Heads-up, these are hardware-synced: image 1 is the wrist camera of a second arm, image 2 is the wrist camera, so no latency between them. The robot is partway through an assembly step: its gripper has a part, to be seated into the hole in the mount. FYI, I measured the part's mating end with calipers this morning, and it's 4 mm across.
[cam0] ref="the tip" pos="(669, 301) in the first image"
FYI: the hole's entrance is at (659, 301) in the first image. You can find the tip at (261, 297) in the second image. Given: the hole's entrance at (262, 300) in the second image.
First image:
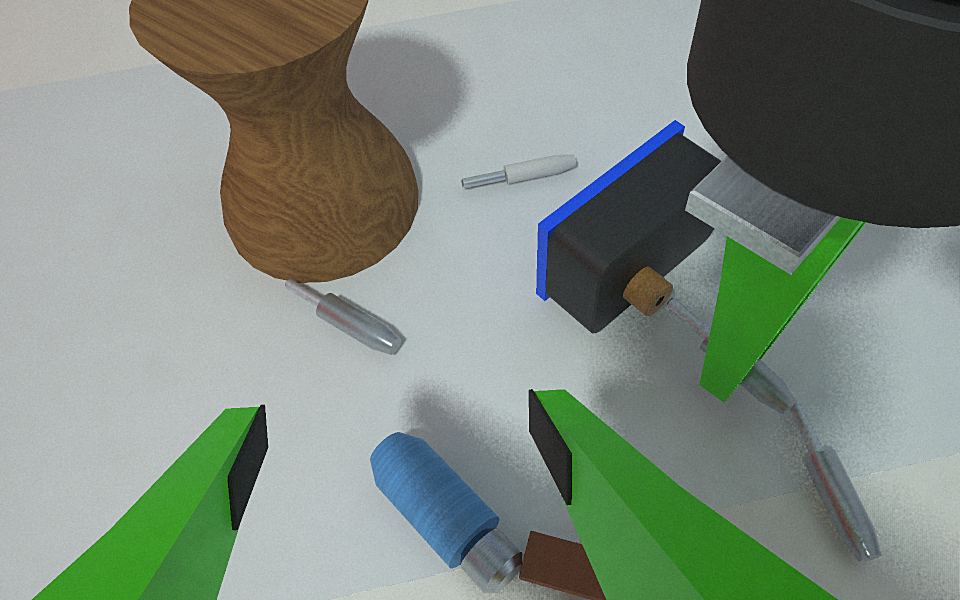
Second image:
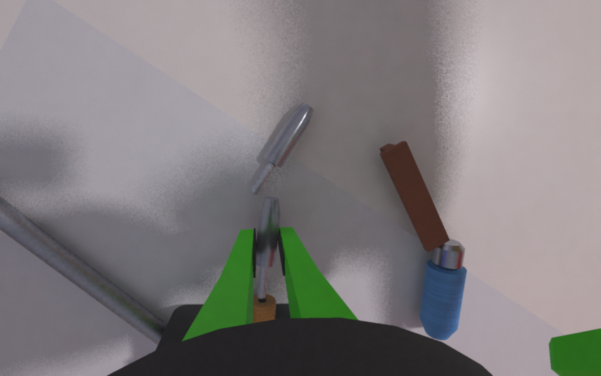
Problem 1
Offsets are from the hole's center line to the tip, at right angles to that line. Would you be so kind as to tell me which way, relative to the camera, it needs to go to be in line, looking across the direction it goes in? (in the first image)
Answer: Away from the camera
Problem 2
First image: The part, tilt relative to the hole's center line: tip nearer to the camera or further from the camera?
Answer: further
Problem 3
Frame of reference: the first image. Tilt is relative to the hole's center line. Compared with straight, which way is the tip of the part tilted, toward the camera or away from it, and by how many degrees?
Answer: Away from the camera, 2°
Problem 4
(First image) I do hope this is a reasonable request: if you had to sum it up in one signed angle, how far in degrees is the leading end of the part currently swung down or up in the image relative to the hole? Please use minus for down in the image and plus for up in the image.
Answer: +3°
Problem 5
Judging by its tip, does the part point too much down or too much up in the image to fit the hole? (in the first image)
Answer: up
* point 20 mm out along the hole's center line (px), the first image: (707, 338)
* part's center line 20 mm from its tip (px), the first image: (715, 341)
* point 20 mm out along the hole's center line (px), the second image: (264, 262)
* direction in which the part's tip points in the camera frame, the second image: [-0.12, 0.98, 0.18]
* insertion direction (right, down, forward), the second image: [-0.07, 0.98, 0.19]
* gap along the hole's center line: 3.2 mm
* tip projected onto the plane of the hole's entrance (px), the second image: (260, 303)
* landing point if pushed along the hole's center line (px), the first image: (662, 295)
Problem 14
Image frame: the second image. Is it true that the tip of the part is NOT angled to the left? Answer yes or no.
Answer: no
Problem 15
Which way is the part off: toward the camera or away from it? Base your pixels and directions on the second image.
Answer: Toward the camera, 2.5 mm.
